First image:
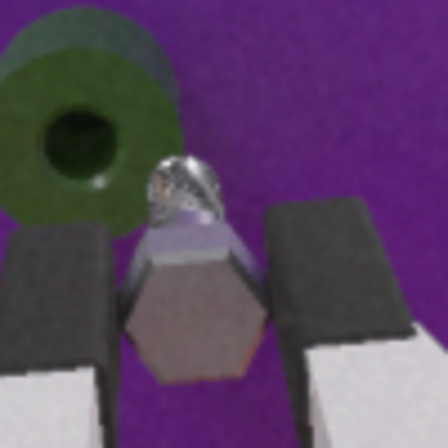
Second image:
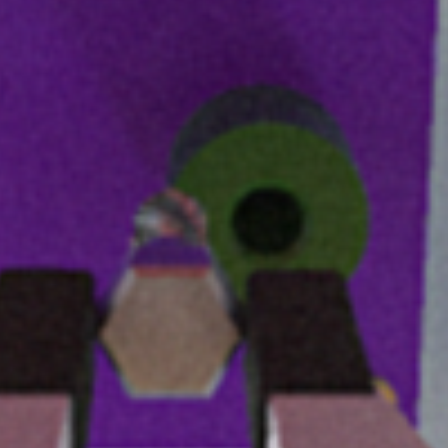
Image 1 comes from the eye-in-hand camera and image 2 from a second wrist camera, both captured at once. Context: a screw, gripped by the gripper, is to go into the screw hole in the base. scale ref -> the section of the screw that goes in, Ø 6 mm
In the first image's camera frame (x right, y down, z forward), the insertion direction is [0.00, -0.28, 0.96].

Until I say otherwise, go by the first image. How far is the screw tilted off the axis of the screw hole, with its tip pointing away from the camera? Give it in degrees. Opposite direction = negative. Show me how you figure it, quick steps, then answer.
Tip at (183, 190)
20 mm back along its center line: (191, 276)
If it were straight, that would be at (191, 276)
The difference has a component of 0.0 px towards the camera
At about 13.29 px/mm, that's 0.0 / 13.29 = 0.0 mm
Its back end leans asin(0.0 / 20) = 0° that way
So: 0
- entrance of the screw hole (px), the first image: (80, 147)
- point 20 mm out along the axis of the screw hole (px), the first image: (73, 223)
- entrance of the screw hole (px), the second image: (268, 223)
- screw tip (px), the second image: (170, 223)
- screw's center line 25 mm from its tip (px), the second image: (170, 321)
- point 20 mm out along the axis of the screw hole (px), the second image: (280, 294)
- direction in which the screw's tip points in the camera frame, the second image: [0.00, -0.31, 0.95]
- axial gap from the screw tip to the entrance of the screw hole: 7.9 mm
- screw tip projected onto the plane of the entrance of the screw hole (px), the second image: (170, 198)
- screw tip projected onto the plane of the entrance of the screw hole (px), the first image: (180, 162)
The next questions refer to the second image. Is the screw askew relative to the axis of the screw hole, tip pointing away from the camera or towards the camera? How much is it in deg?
0 deg
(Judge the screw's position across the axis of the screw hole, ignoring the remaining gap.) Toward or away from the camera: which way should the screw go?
Away from the camera
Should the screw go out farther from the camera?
Yes
